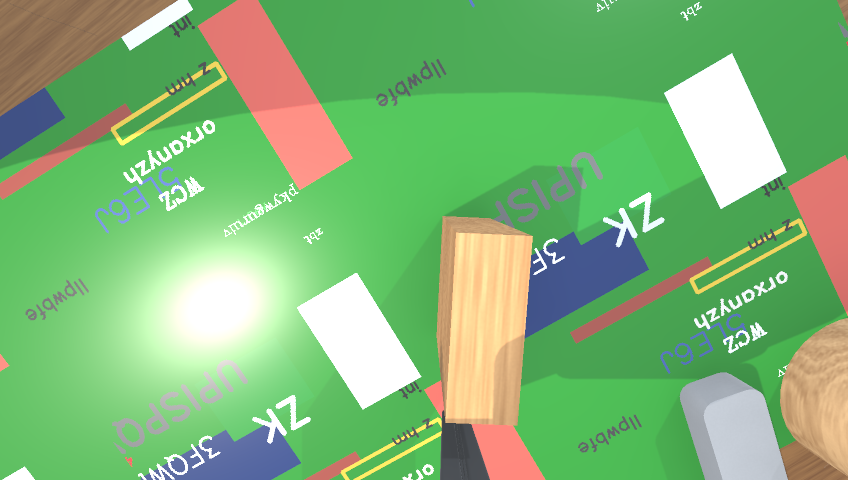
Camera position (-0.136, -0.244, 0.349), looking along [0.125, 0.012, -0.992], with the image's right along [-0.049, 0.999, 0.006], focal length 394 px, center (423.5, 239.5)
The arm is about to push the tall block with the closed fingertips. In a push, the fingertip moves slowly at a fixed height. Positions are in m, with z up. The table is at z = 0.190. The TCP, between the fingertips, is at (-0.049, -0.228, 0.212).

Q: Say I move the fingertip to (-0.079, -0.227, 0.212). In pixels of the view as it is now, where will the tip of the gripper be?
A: (461, 350)

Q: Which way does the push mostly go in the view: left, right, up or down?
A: up

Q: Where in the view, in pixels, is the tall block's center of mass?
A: (472, 298)

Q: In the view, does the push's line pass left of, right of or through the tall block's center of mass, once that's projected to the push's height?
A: Through it

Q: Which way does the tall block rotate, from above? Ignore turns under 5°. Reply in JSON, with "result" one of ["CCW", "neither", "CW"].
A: {"result": "neither"}
